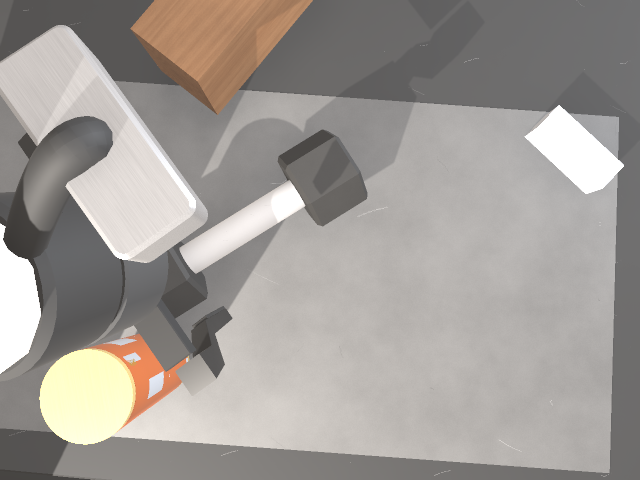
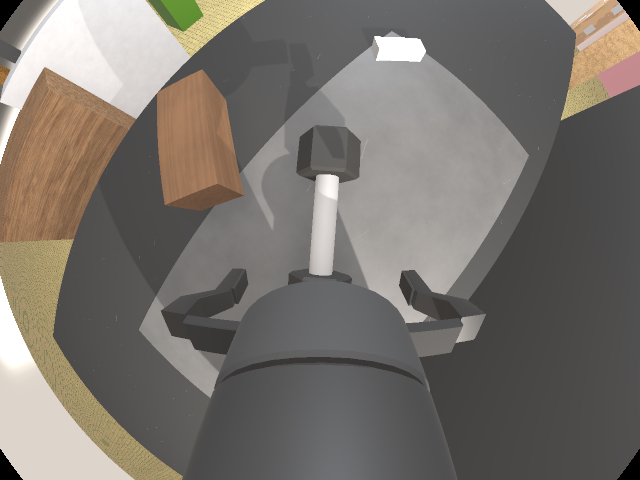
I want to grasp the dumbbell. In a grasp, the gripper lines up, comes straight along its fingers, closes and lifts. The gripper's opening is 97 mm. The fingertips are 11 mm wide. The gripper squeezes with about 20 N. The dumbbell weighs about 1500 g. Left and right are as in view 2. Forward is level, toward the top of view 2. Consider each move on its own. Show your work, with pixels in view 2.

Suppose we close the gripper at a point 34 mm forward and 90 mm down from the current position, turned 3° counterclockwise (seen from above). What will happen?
Open fingertips: (275, 229) and (372, 224)
Their height above the table: 37 mm
Way in: clear.
The fingers overlap it by 5 mm from their tips.
They meet a corner or a slope.
That's too steep for friction to hold.
Answer: It slips out of the fingers as they lift.

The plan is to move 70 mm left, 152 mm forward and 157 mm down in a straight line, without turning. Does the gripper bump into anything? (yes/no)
Path of the gripper's tip: (323, 278) to (271, 140)
Height above the table: 128 mm to -29 mm
After 113 mm, a finger hits the wooden block at (215, 183).
Answer: yes
